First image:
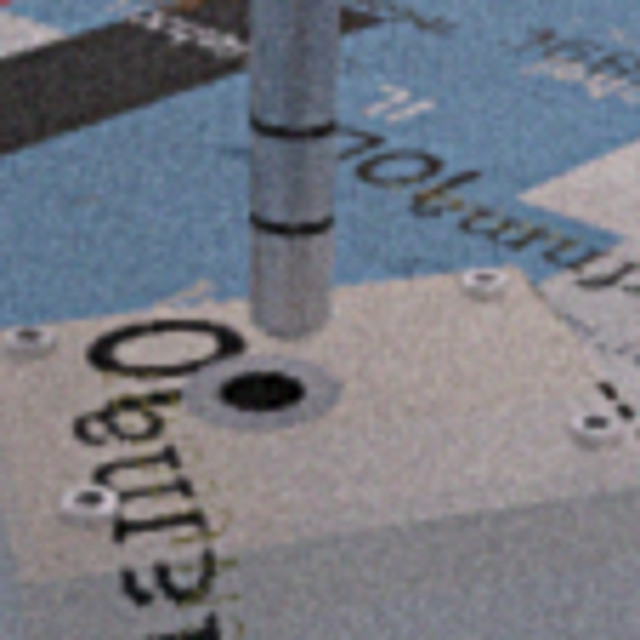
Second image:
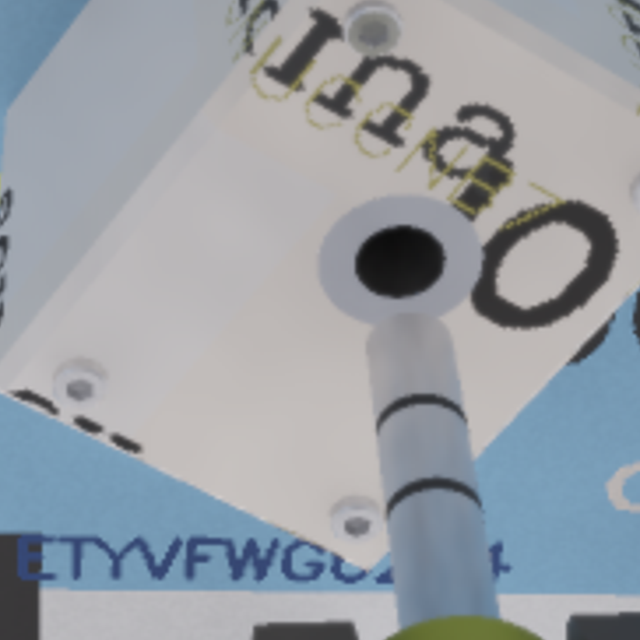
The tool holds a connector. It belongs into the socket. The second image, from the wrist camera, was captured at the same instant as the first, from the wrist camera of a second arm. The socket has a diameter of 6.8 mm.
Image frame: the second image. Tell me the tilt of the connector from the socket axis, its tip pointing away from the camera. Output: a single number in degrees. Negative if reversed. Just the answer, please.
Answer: -1
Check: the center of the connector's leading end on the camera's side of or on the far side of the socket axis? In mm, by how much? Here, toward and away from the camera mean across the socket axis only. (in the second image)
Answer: 3.6 mm to the far side
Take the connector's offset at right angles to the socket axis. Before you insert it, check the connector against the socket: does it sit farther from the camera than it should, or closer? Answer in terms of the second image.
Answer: Farther
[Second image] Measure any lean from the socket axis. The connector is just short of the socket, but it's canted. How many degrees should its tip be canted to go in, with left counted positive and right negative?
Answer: +2°
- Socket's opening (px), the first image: [261, 392]
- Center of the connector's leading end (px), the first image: [289, 328]
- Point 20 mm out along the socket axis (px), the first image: [252, 145]
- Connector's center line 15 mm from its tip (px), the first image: [293, 144]
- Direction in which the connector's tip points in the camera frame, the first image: [-0.09, 0.87, 0.49]
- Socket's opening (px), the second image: [400, 261]
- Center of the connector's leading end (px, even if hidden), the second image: [408, 336]
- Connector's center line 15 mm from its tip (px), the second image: [431, 494]
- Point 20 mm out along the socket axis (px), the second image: [439, 459]
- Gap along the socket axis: 4.0 mm
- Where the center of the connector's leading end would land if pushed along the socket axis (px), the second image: [401, 300]
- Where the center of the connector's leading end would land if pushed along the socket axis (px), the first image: [290, 374]
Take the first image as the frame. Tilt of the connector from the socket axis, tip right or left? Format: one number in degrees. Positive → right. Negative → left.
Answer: -2
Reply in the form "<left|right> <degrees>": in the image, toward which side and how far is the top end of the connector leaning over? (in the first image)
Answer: right 2
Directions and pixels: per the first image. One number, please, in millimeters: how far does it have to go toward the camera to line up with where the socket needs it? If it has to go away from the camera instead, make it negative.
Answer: +2.8 mm
